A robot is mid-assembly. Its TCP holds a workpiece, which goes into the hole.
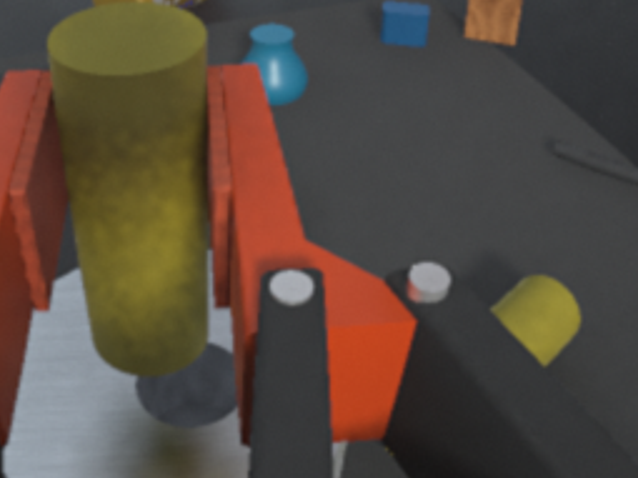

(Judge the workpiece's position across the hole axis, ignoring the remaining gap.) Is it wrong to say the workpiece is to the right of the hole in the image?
Yes
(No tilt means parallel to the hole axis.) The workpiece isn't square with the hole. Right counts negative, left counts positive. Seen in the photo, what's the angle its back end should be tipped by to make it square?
2°
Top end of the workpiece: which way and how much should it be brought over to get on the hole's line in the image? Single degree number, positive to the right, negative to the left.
-2°
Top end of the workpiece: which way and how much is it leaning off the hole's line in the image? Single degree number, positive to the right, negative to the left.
2°
